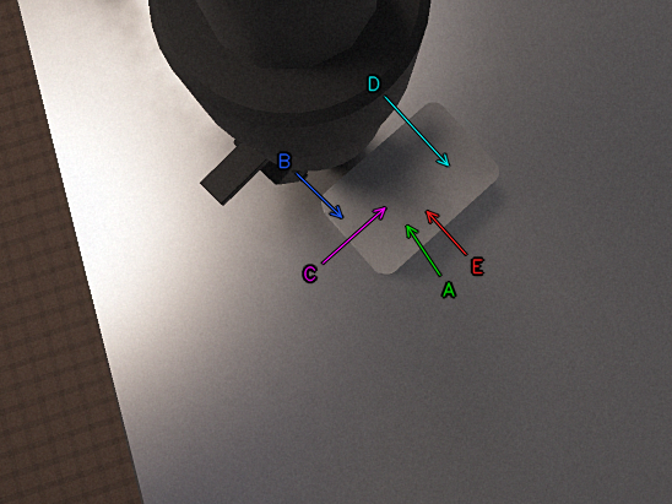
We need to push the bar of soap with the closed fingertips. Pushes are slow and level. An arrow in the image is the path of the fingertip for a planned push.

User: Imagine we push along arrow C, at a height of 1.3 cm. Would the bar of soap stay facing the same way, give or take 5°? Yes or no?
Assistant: Yes
